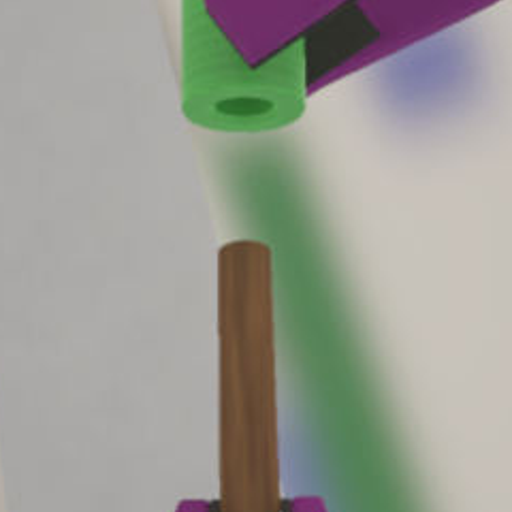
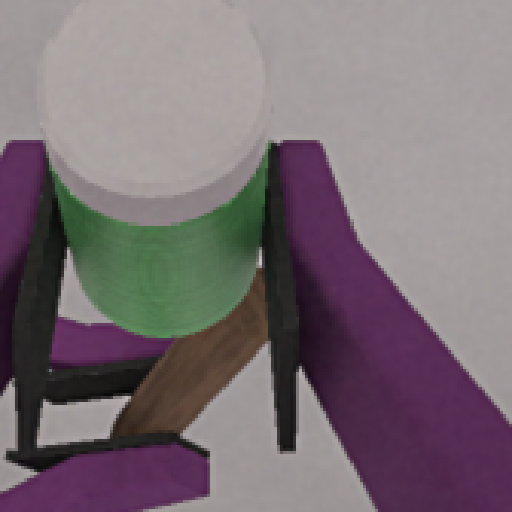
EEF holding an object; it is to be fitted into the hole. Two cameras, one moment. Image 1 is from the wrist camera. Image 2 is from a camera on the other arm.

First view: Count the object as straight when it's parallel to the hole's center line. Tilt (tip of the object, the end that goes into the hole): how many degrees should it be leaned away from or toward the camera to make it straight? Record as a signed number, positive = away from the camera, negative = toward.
-15°
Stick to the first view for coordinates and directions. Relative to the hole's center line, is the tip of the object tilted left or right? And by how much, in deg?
0°
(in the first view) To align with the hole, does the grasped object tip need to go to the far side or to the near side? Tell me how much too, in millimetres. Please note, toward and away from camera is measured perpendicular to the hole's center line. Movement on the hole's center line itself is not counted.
Near side, 11 mm
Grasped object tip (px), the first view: [244, 252]
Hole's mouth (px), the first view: [243, 111]
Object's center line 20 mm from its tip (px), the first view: [246, 348]
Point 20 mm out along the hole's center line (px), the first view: [245, 213]
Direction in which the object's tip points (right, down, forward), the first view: [-0.03, -0.89, 0.45]
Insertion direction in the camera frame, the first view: [-0.02, -0.98, 0.20]
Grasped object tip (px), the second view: [251, 301]
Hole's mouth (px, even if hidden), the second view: [166, 239]
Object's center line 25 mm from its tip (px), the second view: [206, 355]
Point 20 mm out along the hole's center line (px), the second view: [170, 294]
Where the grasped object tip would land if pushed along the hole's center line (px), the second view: [256, 235]
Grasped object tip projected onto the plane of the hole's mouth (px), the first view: [242, 132]
